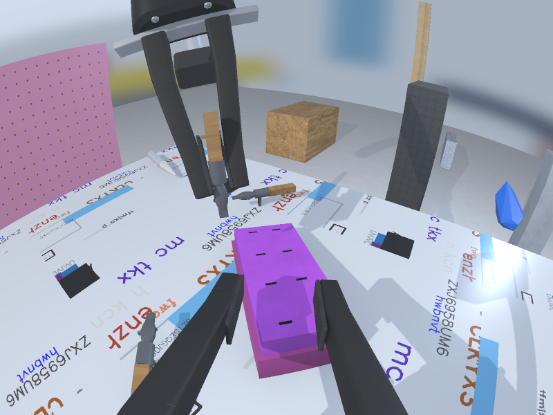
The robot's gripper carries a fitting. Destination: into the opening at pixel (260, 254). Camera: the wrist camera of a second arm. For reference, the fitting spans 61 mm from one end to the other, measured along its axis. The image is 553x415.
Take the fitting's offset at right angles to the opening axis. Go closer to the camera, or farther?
Farther.
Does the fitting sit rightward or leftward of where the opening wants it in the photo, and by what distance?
Leftward, 21 mm
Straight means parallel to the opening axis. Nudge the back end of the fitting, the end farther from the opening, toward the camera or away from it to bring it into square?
Toward the camera
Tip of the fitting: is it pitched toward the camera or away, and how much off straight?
Toward, 3°
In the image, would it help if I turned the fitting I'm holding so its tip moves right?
No
